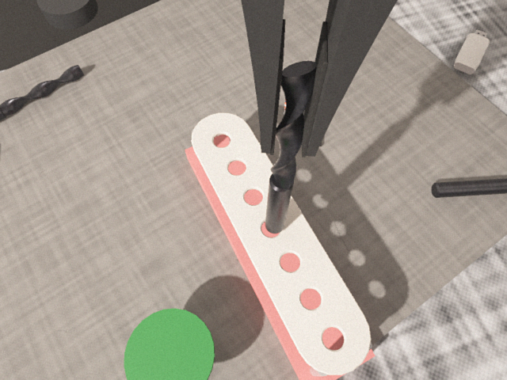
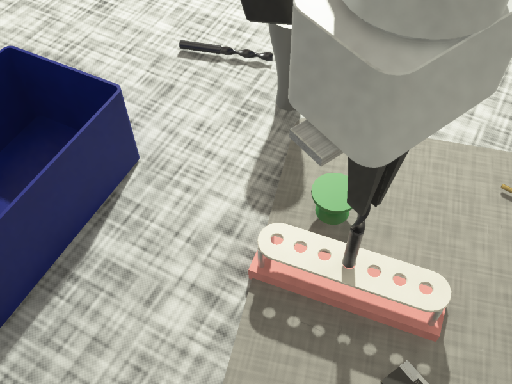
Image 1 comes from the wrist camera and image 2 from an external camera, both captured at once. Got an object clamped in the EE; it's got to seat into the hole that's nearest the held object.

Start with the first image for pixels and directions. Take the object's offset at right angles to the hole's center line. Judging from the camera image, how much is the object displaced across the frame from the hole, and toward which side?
1 mm toward the right
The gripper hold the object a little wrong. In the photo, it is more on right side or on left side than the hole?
Right side
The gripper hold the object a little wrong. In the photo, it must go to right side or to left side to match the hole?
Left side
